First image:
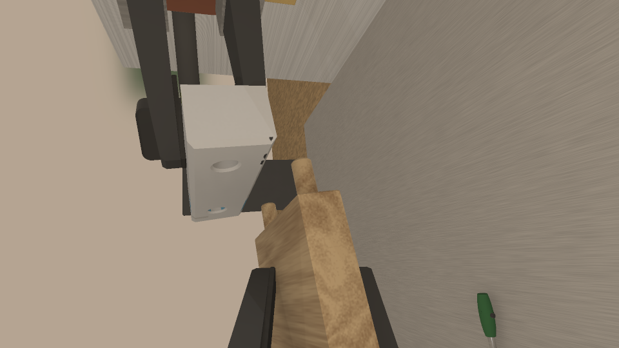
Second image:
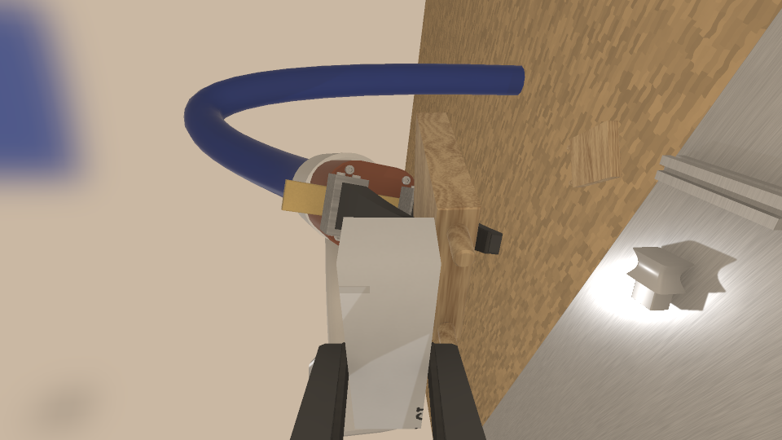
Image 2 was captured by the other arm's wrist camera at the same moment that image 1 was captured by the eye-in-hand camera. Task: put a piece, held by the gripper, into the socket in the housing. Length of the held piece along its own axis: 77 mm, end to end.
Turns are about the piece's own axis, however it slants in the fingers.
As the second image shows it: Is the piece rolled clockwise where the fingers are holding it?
no
